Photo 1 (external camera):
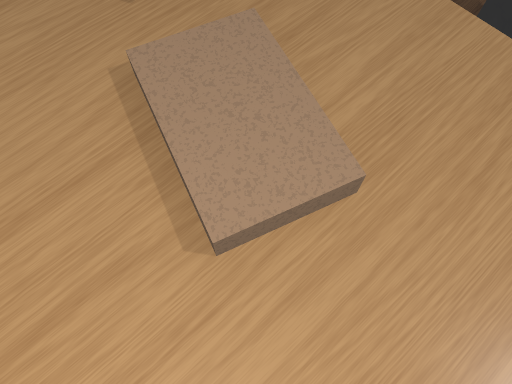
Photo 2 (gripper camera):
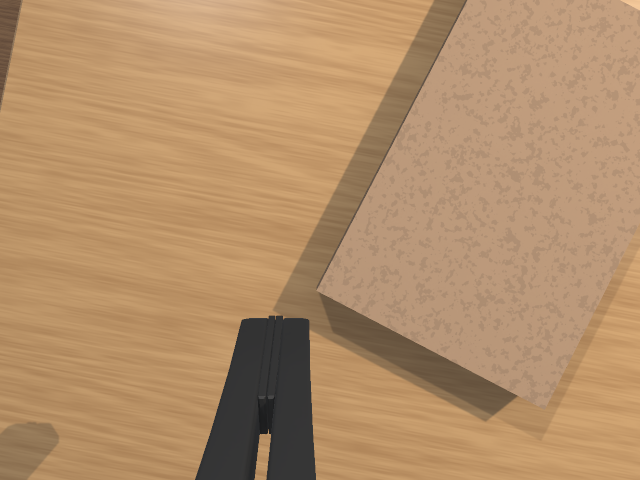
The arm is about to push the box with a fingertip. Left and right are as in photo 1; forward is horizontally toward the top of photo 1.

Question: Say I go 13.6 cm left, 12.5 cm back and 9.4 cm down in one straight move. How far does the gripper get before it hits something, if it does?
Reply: All the way
